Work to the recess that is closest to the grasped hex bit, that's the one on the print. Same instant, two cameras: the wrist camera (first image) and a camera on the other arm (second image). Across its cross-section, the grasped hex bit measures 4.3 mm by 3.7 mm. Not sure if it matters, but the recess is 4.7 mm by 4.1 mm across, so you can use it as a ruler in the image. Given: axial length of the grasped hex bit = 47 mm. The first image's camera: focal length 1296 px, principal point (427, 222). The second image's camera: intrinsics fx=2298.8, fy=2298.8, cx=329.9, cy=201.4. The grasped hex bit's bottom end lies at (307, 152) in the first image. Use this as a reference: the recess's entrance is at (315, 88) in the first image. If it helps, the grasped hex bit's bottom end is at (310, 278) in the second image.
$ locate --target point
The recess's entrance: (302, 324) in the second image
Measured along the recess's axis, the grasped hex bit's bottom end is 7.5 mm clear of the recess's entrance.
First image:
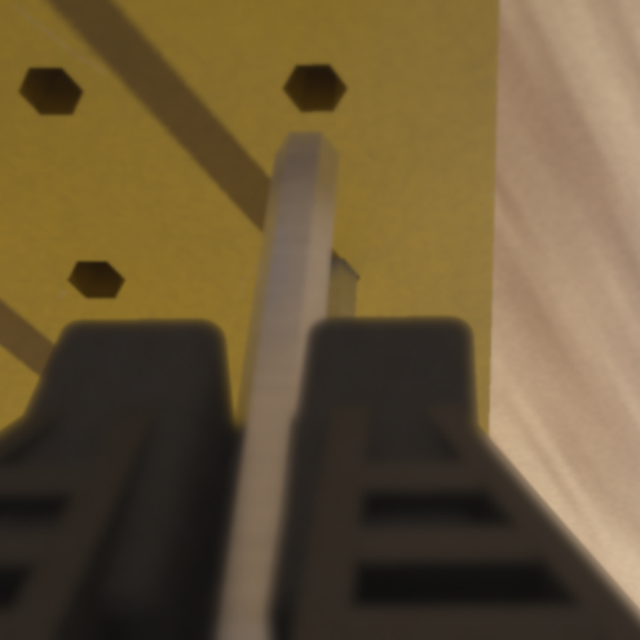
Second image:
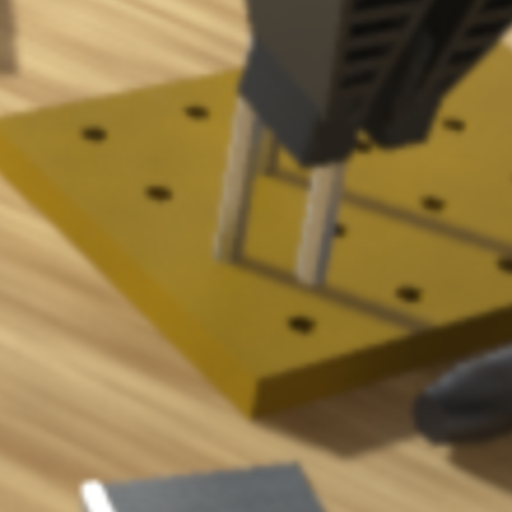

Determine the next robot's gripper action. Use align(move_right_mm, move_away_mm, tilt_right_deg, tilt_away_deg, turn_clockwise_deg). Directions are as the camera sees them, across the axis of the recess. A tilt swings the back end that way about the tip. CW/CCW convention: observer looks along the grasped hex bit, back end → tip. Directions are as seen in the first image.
align(0.0, -0.1, 0, 0, 0)
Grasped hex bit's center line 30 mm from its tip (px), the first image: (263, 518)
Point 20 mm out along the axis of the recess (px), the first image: (292, 277)
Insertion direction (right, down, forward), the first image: [0.00, -0.64, 0.77]
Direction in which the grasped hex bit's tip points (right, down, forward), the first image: [0.00, -0.64, 0.77]
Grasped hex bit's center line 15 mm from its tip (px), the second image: (327, 183)
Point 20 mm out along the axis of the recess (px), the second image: (325, 200)
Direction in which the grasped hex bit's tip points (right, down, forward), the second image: [-0.16, 0.85, 0.51]
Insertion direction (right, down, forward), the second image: [-0.16, 0.85, 0.51]
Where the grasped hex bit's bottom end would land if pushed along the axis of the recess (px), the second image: (302, 324)
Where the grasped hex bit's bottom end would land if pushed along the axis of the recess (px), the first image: (315, 89)
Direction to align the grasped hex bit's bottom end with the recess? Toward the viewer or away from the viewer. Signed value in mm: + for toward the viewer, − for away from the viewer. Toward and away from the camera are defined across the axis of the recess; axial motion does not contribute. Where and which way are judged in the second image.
0.0
